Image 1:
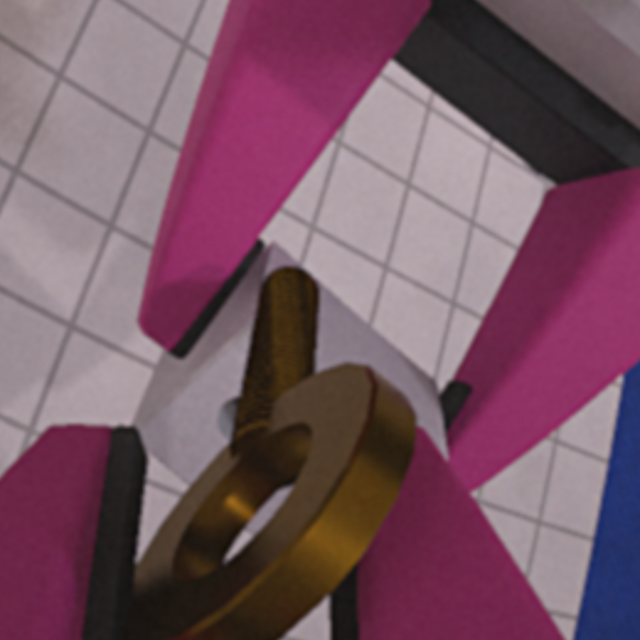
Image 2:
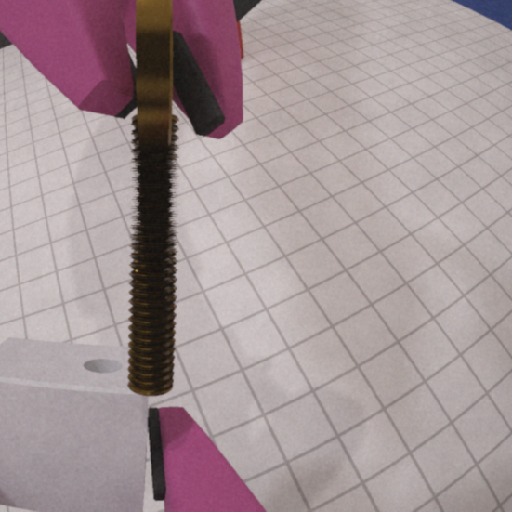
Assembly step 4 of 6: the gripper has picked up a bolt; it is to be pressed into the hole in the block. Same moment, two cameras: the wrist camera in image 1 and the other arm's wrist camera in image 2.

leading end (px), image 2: x=150, y=387
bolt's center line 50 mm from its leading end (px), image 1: x=253, y=586

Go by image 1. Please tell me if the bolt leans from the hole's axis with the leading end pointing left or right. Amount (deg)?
left, 1°
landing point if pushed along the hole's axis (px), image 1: x=292, y=279
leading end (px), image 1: x=290, y=291
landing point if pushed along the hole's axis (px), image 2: x=149, y=410
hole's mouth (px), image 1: x=247, y=422

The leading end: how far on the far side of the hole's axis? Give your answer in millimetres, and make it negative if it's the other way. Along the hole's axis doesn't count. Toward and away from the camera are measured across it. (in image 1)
-17.5

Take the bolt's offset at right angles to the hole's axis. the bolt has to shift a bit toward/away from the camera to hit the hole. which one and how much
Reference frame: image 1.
away, 17.5 mm

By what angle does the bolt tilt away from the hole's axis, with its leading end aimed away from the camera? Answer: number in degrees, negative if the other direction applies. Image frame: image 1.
1

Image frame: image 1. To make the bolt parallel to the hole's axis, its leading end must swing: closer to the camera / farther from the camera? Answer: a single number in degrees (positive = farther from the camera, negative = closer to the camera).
-1
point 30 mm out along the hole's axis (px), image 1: x=212, y=583
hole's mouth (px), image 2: x=103, y=365

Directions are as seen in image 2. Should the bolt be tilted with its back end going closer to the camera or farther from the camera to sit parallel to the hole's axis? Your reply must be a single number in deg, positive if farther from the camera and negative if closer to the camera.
1

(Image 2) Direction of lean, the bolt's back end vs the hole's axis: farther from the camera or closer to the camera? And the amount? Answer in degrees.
closer, 1°
